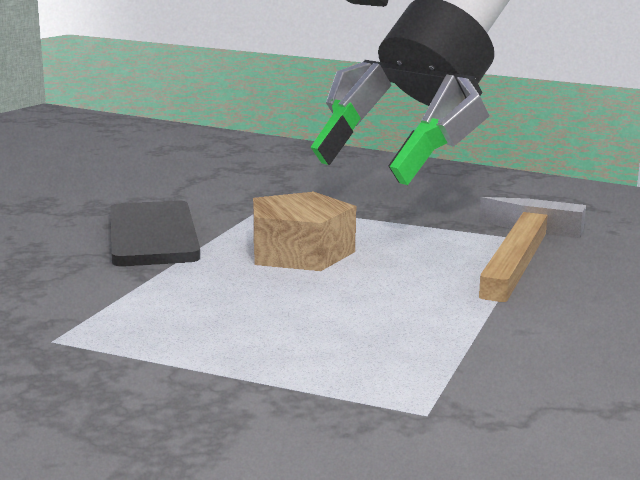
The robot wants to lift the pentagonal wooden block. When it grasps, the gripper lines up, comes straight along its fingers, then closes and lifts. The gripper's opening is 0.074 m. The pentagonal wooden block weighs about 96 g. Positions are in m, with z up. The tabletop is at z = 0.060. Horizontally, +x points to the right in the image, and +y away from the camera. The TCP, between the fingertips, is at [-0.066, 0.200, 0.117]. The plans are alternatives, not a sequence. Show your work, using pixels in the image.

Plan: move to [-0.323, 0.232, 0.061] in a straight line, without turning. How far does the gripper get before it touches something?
Path of the gripper's tip: [357, 165] to [47, 217]
Height above the table: 0.057 m to 0.001 m
After 0.060 m, a finger hits the pentagonal wooden block at [324, 195].
Answer: About 0.060 m

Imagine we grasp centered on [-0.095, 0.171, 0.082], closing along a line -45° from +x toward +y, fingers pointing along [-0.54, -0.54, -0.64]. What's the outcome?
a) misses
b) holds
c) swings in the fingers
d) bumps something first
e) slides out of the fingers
Open fingertips: [287, 208] and [355, 229]
Their height above the table: 0.022 m
Way in: clear.
The fingers overlap it by 0.020 m from their tips.
Width at the pads: 0.061 m
Once gripped, the pads press on it about 20° from head-on.
Weight: about 96 g
Center of mass: [299, 230]
The pads can hold that.
Answer: b

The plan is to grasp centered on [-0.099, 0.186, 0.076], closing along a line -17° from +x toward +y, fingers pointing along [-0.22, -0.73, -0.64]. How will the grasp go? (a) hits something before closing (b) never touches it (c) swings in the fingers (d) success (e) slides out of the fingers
Open fingertips: [271, 215] and [360, 224]
Their height above the table: 0.016 m
Way in: clear.
The fingers overlap it by 0.019 m from their tips.
They meet a corner or a slope.
That's too steep for friction to hold.
Answer: e

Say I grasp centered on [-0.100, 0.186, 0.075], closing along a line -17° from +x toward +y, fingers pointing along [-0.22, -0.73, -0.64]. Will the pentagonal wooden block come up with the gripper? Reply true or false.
Open fingertips: [269, 216] and [359, 225]
Their height above the table: 0.015 m
Way in: clear.
The fingers overlap it by 0.020 m from their tips.
They meet a corner or a slope.
That's too steep for friction to hold.
Answer: false

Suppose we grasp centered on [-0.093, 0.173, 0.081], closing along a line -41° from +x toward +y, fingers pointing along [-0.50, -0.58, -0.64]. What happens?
Open fingertips: [288, 210] and [360, 229]
Their height above the table: 0.021 m
Way in: clear.
The fingers overlap it by 0.019 m from their tips.
Width at the pads: 0.060 m
Once gripped, the pads press on it about 20° from head-on.
Weight: about 96 g
Center of mass: [299, 230]
The pads can hold that.
Answer: It's held firmly, and lifts cleanly.
